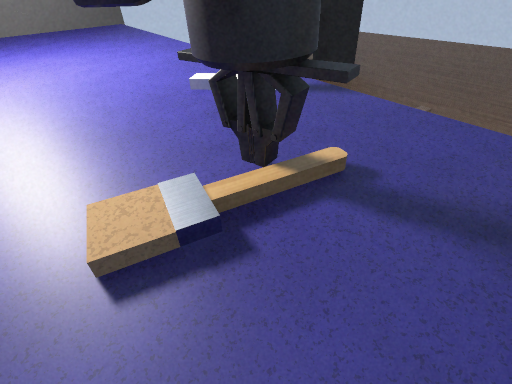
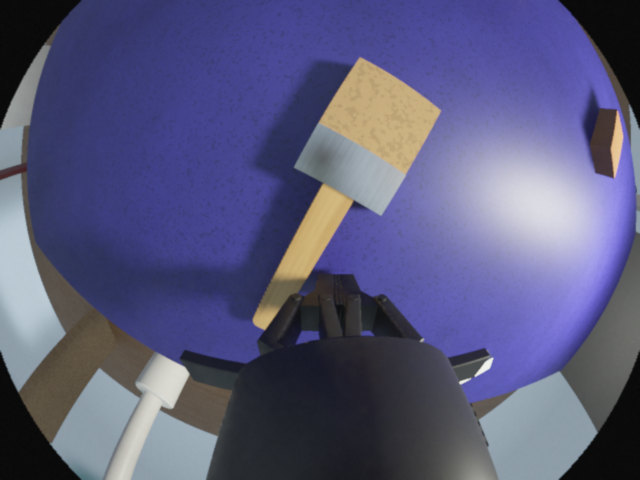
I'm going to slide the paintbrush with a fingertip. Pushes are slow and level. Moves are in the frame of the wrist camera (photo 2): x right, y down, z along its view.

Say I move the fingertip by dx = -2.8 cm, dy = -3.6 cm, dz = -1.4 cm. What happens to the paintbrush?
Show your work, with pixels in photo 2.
The push goes from [335, 286] to [288, 229].
In photo 2, it goes mostly up.
The center of mass is at [339, 188].
The push's line passes left of the center of mass.
Pushing up, left of the center of mass, turns it clockwise.
Answer: It slides, and turns clockwise by about 25° (seen from above).

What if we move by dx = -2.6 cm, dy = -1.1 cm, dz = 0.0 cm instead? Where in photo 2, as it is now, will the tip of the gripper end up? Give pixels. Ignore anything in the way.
[295, 268]

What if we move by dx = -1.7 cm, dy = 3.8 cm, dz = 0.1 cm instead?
[309, 338]
